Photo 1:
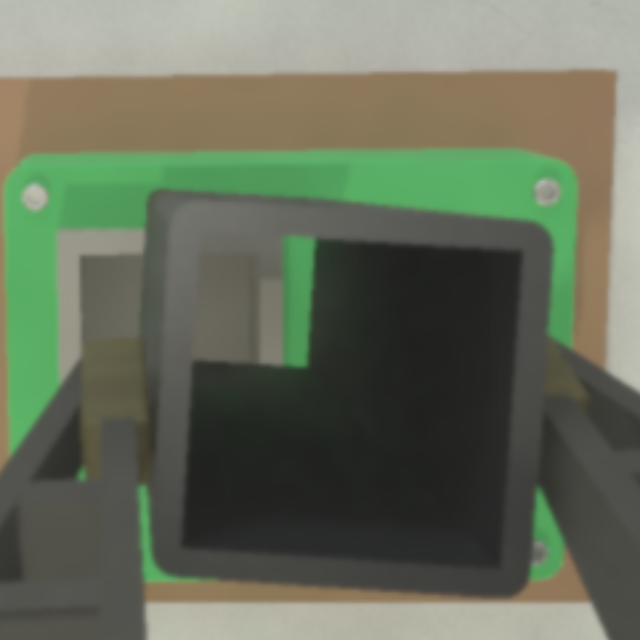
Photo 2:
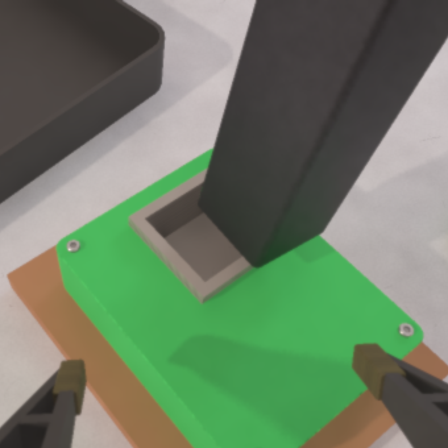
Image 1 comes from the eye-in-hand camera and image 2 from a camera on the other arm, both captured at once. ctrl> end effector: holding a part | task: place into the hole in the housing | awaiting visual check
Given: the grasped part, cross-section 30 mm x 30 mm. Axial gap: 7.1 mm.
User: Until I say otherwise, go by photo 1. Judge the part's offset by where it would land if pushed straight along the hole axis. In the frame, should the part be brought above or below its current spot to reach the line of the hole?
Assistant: Below

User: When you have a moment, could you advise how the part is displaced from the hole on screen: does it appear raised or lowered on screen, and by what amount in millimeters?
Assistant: Raised, 11.1 mm

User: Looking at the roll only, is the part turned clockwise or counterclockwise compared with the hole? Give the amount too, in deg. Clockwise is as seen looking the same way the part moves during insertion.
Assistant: 4° clockwise

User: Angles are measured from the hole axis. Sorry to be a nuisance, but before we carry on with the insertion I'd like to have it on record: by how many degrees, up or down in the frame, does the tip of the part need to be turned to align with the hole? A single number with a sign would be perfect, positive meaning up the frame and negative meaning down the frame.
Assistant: +6°

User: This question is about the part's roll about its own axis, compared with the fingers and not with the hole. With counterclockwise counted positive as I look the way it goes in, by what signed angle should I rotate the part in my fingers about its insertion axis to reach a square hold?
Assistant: 7°

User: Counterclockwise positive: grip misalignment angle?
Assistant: -7°

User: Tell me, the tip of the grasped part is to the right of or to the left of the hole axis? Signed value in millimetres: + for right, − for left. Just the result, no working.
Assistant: 10.1

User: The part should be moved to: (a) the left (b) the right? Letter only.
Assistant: a
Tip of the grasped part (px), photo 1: (233, 285)
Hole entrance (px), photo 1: (170, 342)
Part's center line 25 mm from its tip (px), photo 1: (247, 298)
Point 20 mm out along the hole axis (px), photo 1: (174, 369)
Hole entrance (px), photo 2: (209, 225)
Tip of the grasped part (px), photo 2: (260, 216)
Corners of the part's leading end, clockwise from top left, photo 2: (194, 202), (265, 168), (327, 230), (255, 270)
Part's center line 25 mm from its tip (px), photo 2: (288, 156)
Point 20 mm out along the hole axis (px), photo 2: (219, 185)
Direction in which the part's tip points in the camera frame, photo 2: [-0.09, 0.49, 0.87]
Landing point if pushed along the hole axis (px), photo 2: (255, 229)
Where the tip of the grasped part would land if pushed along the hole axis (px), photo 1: (230, 277)

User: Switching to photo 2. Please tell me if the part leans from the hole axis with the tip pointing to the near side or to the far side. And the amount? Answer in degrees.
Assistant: 5° to the near side

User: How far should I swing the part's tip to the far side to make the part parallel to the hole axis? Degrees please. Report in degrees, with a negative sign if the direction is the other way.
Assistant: 5
